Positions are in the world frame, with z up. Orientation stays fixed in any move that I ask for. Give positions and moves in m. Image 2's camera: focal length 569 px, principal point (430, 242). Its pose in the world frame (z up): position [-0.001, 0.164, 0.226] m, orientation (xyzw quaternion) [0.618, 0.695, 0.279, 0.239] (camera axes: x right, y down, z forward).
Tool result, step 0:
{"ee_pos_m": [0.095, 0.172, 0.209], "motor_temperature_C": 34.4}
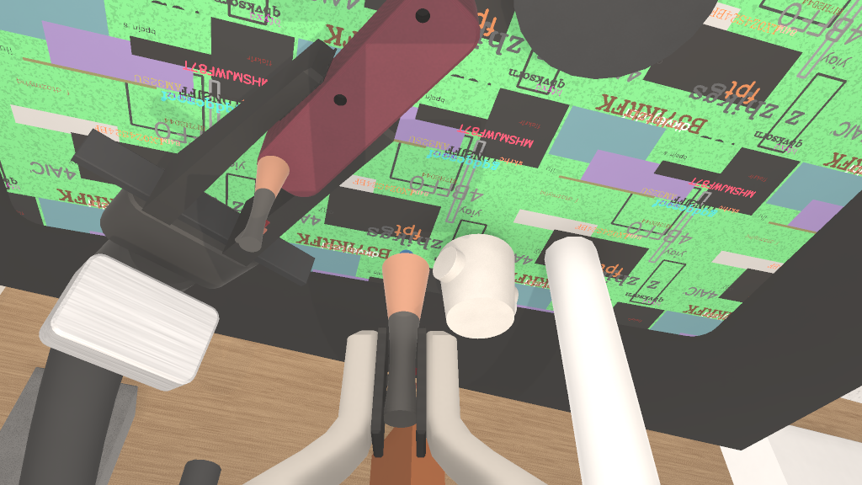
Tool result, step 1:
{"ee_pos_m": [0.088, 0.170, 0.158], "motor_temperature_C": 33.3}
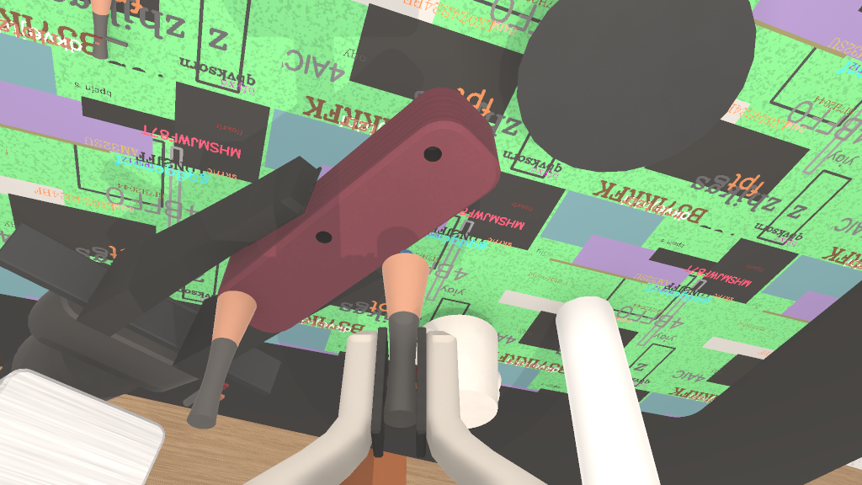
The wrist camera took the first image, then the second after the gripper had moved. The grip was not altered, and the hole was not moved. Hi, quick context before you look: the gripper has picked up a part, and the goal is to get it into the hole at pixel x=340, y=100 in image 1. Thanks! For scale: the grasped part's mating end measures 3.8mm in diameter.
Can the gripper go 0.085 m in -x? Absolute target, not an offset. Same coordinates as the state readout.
[0.003, 0.170, 0.158]
